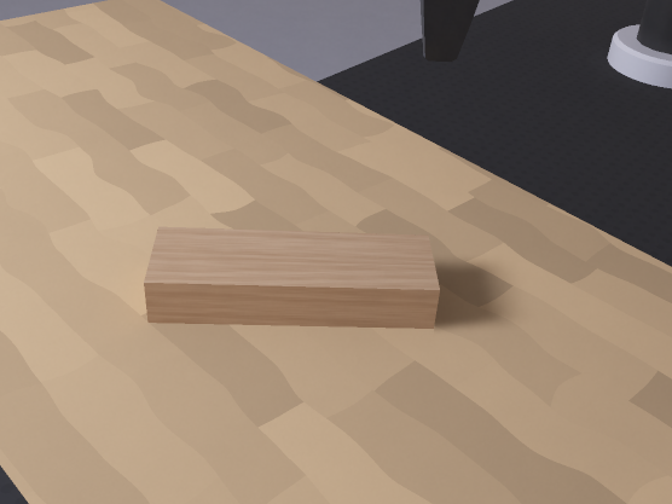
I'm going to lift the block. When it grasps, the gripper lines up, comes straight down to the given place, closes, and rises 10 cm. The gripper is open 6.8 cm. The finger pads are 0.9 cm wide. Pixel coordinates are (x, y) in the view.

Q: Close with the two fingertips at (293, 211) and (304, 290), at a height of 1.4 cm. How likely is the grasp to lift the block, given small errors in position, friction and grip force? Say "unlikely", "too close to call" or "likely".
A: unlikely
